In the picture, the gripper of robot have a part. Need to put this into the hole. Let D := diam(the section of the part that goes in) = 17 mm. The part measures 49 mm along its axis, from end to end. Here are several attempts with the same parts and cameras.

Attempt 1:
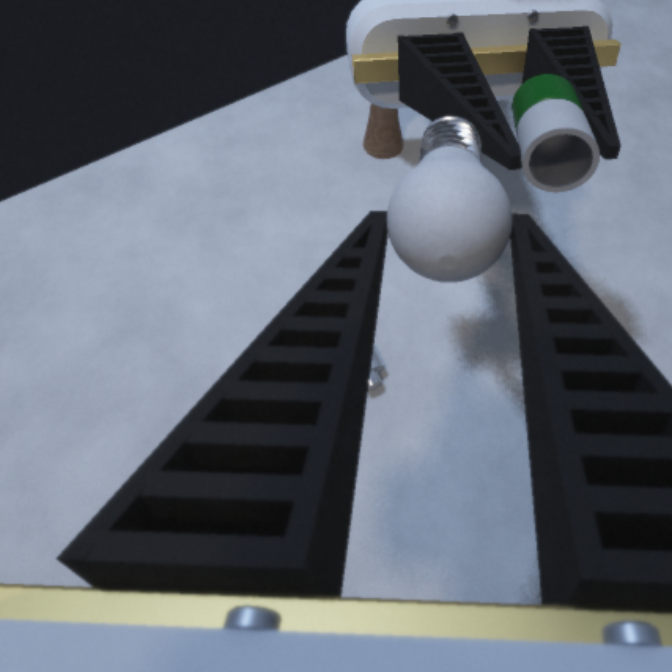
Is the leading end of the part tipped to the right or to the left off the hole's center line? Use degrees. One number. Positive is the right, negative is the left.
+0.1

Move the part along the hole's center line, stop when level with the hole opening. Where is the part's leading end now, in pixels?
(451, 140)

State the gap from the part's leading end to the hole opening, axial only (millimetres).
0.6

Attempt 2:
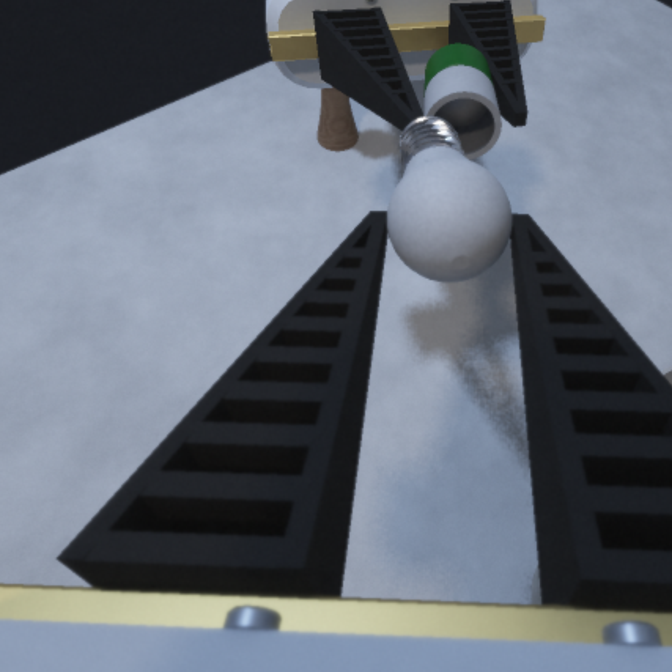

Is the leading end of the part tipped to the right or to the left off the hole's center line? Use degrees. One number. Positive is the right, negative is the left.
-7.8

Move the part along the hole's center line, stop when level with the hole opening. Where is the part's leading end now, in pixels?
(428, 134)

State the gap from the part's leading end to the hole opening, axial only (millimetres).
3.9
